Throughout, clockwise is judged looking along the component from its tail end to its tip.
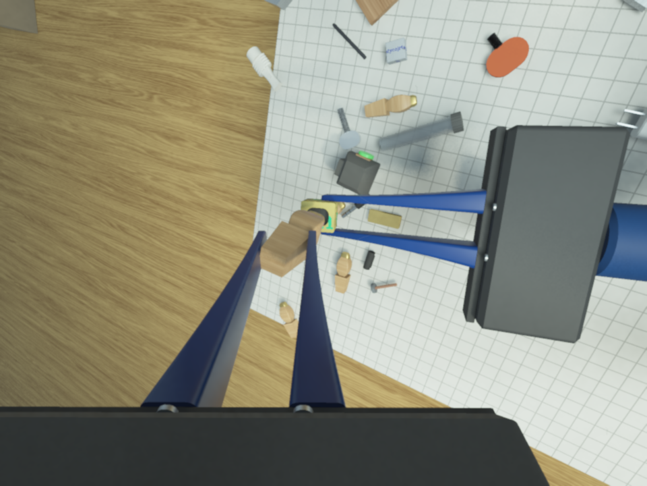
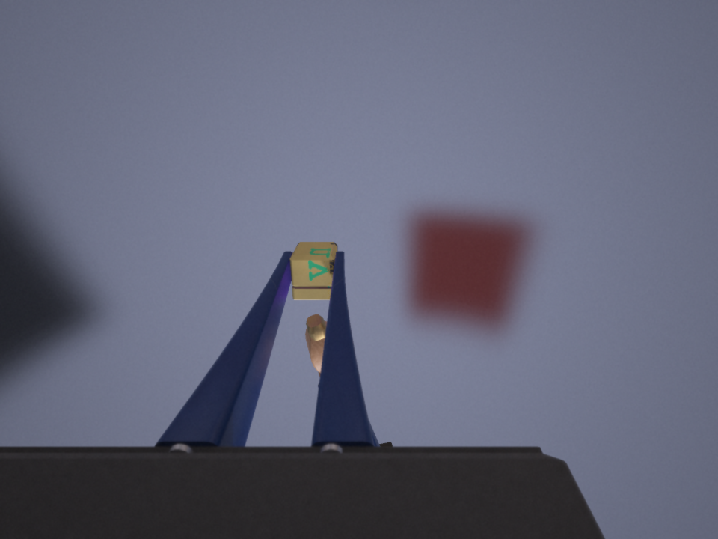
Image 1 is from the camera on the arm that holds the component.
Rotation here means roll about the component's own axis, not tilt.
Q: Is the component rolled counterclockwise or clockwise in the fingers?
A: clockwise
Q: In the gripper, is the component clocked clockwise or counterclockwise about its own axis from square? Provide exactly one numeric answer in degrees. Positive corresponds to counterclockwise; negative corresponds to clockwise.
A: -16
